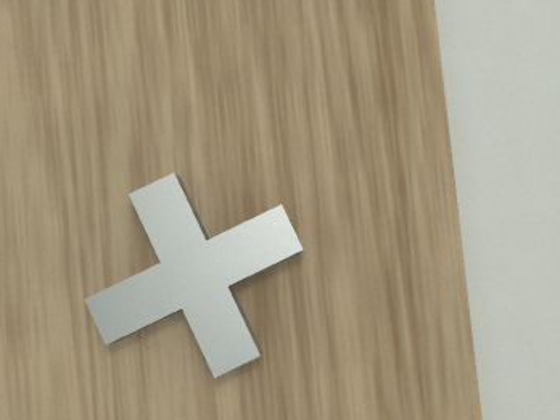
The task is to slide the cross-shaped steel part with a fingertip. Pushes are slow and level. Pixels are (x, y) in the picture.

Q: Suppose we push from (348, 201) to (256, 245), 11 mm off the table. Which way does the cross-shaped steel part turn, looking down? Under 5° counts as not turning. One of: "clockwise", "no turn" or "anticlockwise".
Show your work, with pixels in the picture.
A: In the picture, it goes mostly left.
The center of mass is at (196, 274).
The push's line passes through the center of mass.
Pushing left, through the center of mass, slides it with almost no turn.
Answer: no turn
